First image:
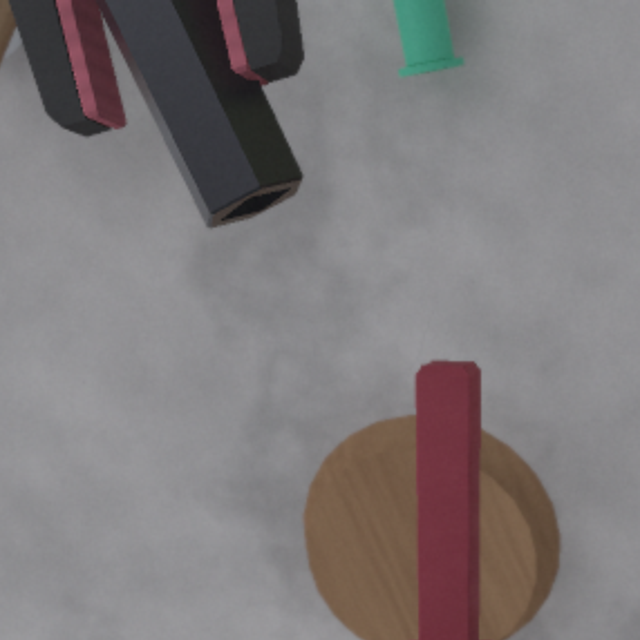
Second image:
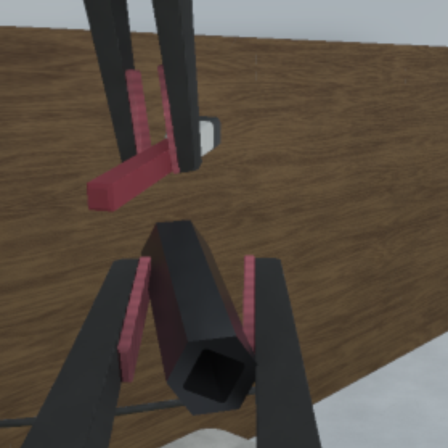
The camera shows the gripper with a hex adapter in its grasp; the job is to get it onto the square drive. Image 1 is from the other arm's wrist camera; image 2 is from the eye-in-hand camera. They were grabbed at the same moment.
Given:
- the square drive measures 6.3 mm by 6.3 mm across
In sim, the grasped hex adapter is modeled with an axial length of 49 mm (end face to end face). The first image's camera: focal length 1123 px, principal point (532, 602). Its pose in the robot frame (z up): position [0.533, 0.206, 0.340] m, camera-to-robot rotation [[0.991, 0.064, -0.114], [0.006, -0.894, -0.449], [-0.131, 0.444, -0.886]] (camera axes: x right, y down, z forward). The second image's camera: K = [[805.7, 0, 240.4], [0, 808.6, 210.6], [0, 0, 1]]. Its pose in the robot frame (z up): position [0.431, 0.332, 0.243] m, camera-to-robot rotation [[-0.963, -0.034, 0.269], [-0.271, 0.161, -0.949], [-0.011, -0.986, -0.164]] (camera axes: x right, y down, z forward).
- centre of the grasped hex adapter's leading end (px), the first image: (255, 204)
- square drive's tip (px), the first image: (448, 363)
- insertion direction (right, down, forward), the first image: [-0.02, 0.94, 0.34]
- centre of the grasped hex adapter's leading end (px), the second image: (174, 248)
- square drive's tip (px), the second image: (98, 198)
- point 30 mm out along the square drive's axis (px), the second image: (28, 242)
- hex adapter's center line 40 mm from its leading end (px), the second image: (205, 346)
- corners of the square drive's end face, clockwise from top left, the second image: (86, 186), (108, 187), (110, 210), (88, 209)
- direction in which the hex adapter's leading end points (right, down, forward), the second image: [-0.19, -0.32, 0.93]
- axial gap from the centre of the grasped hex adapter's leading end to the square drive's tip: 16 mm
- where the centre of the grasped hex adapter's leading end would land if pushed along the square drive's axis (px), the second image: (201, 223)
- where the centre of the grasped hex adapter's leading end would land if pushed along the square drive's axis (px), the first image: (264, 350)
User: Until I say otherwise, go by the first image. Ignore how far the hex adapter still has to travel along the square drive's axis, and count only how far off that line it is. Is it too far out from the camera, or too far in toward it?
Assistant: Too far out from the camera, 11 mm.
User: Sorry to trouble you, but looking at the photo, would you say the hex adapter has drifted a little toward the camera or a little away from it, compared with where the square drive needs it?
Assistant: away
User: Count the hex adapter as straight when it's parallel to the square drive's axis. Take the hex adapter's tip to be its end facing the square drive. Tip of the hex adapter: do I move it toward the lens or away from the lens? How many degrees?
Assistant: Away from the lens, 11°
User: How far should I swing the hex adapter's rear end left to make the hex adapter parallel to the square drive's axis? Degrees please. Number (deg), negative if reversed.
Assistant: -24
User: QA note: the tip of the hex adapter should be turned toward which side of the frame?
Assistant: Left
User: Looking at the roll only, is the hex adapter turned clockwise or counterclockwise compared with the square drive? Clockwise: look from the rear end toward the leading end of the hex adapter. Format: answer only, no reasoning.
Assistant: clockwise
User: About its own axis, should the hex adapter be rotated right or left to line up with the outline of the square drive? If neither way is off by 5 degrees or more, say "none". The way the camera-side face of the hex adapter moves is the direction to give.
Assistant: right
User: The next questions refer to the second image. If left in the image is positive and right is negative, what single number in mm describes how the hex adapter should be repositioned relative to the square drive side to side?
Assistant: +24 mm
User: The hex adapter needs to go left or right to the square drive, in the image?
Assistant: Left
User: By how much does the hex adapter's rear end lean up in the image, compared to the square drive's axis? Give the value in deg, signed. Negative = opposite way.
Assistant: -2
